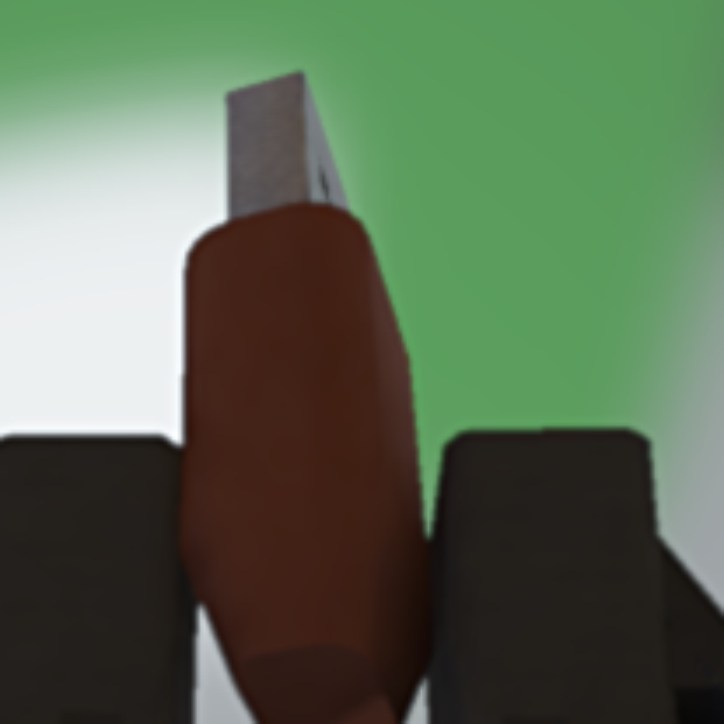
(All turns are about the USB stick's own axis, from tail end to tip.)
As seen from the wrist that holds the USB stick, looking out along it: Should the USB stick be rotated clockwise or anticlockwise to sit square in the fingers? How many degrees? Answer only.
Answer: Clockwise, 15 degrees

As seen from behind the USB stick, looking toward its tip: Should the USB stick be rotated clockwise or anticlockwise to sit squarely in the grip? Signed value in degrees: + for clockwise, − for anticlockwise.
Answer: 15

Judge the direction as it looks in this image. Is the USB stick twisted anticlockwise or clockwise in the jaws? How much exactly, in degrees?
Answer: Anticlockwise, 15 degrees
